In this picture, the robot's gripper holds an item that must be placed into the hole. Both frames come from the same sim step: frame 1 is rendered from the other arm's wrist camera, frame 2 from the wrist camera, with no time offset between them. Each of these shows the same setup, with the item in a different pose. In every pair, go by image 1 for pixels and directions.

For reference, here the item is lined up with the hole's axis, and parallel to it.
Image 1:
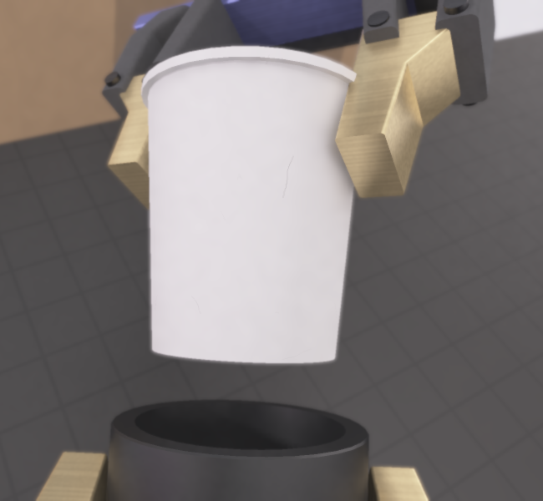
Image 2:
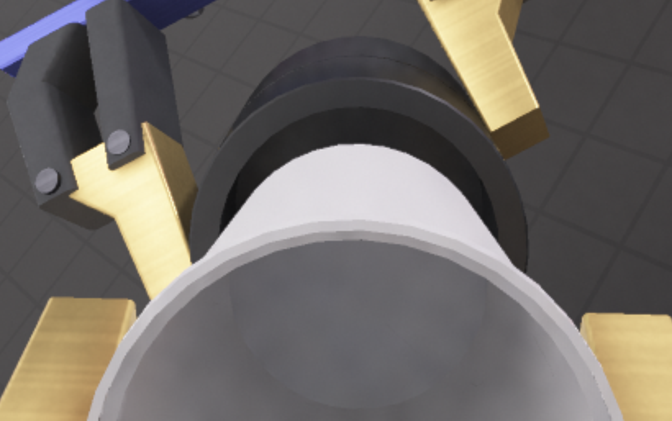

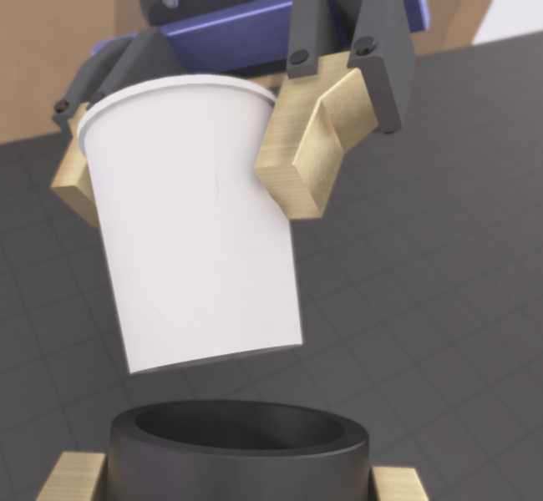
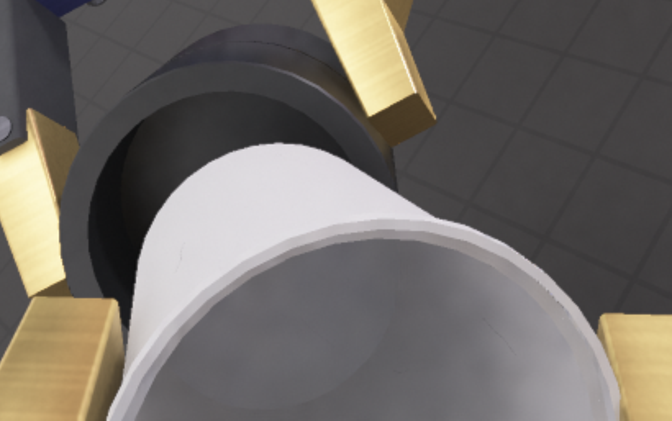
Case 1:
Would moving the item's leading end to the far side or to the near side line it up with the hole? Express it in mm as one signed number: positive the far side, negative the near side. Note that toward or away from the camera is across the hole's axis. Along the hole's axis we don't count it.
-6.5
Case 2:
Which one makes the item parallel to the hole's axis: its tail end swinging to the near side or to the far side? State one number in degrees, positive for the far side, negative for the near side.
-7
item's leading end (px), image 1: (217, 359)

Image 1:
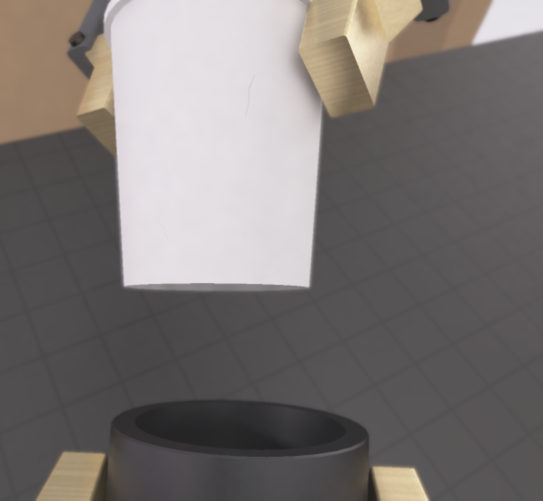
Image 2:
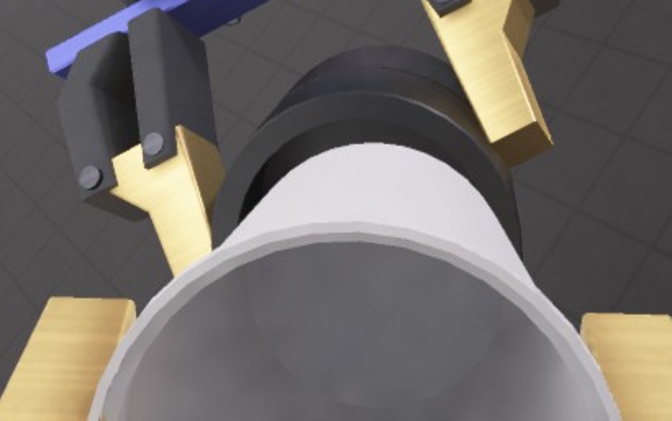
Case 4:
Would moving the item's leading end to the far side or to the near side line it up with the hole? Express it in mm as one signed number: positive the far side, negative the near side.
2.5
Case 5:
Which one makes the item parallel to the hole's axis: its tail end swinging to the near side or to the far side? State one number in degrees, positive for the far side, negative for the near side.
-1
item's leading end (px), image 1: (217, 287)

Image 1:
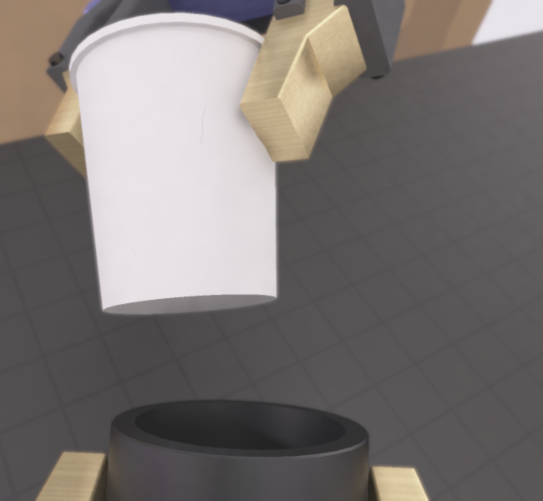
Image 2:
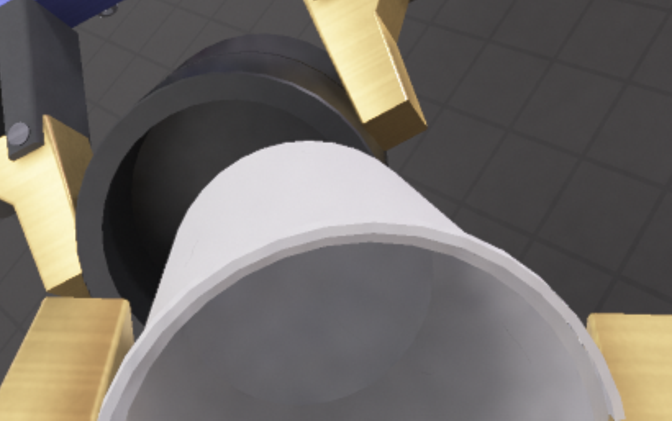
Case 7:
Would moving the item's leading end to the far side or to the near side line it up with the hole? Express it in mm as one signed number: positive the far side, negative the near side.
-6.1
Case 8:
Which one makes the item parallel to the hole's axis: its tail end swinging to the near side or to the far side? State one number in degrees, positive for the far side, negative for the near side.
-5
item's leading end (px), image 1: (191, 305)

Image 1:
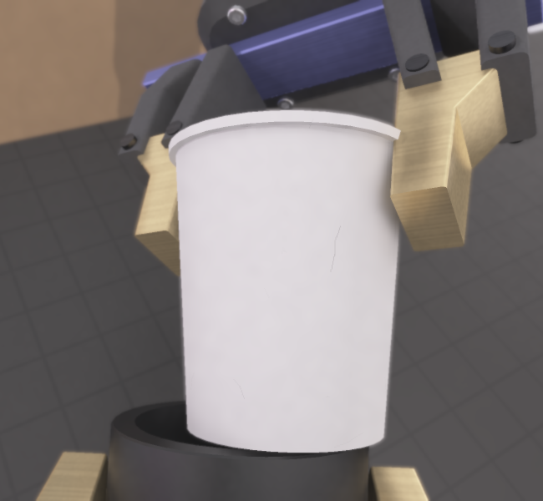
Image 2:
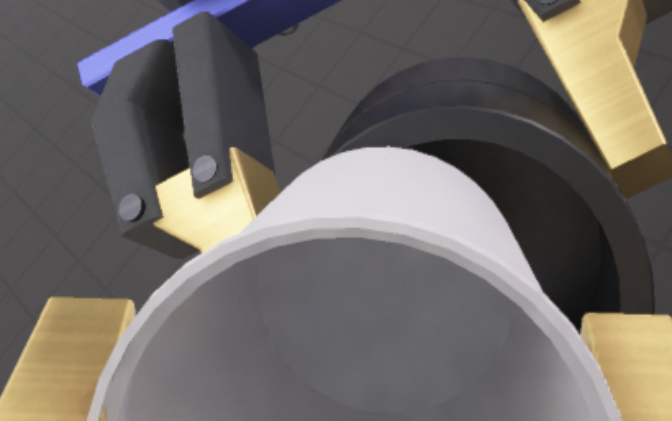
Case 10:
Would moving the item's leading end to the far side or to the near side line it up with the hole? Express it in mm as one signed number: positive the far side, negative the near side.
6.2
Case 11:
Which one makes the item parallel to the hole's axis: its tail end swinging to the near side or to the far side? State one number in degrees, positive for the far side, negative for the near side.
-1
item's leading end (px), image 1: (284, 427)
